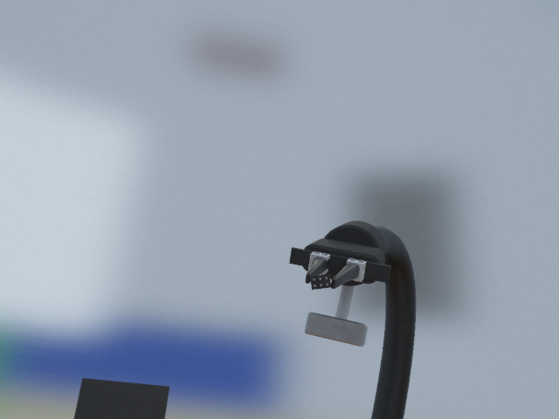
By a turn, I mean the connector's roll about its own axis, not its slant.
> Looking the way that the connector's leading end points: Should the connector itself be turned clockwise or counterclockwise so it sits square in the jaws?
Counterclockwise

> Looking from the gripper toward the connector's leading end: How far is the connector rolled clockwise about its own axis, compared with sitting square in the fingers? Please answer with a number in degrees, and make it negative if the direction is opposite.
18

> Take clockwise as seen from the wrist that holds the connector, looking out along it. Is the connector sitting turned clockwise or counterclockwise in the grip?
Clockwise
